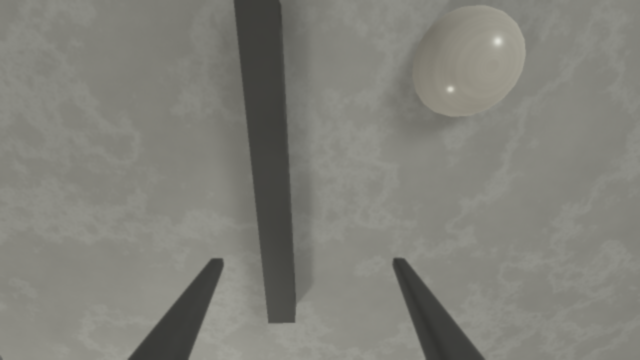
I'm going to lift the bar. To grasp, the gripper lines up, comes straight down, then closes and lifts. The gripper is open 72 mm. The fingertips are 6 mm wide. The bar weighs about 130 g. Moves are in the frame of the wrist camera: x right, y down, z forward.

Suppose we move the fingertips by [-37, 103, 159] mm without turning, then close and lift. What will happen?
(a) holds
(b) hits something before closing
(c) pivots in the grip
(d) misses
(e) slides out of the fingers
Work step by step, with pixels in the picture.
Open fingertips: [241, 318] and [313, 318]
Their height above the table: 9 mm
Way in: clear.
Between the pads: nothing. They close 4 mm to the side of it.
Answer: d

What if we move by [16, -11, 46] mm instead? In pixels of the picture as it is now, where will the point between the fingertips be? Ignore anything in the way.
[339, 220]

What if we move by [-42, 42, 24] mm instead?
[228, 330]

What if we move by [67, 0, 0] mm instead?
[467, 262]

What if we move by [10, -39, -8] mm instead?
[333, 169]

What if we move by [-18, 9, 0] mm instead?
[265, 283]

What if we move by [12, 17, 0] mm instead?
[336, 302]

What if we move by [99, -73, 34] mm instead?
[491, 111]
